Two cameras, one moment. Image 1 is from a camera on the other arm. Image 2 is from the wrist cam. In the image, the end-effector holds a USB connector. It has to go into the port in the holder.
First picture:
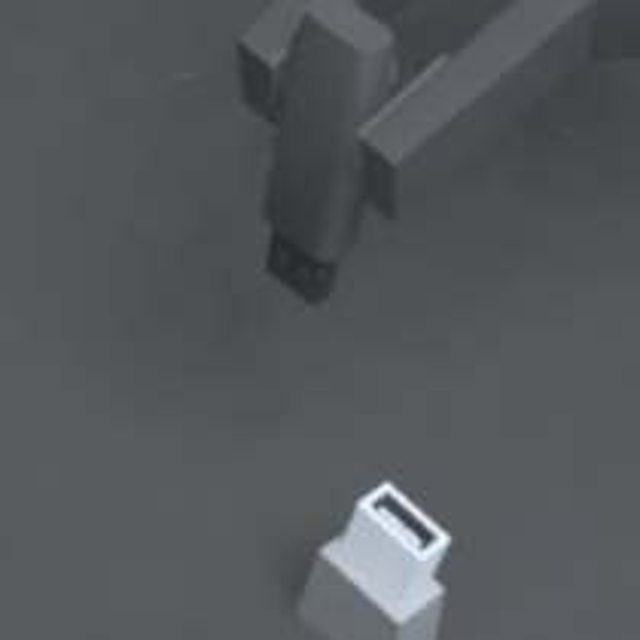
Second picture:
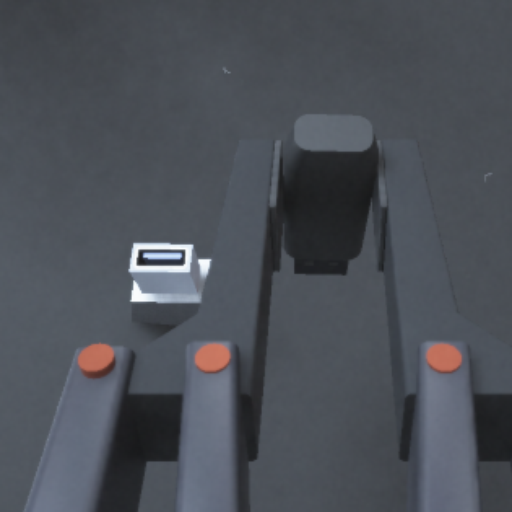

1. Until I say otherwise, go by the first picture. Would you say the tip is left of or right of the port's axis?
Left
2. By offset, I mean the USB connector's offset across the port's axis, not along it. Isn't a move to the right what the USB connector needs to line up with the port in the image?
Yes
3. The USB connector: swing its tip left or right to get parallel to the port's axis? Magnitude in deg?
4 deg left
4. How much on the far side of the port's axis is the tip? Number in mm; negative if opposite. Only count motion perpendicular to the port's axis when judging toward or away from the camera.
28
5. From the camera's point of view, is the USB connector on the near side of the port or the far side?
The far side.
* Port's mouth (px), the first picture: [404, 521]
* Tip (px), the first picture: [297, 283]
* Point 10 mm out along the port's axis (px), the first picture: [420, 485]
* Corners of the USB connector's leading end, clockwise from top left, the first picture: [264, 270], [281, 259], [331, 297], [313, 308]
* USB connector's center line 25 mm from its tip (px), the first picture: [321, 168]
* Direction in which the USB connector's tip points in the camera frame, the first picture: [-0.15, 0.56, 0.81]
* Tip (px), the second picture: [320, 266]
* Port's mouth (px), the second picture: [161, 257]
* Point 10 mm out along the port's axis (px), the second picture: [153, 240]
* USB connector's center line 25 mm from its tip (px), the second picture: [325, 210]
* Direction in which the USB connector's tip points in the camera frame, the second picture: [-0.05, 0.52, 0.85]
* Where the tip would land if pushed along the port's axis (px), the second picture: [320, 295]
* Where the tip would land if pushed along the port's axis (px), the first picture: [277, 353]
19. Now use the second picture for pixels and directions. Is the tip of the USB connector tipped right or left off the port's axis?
Left
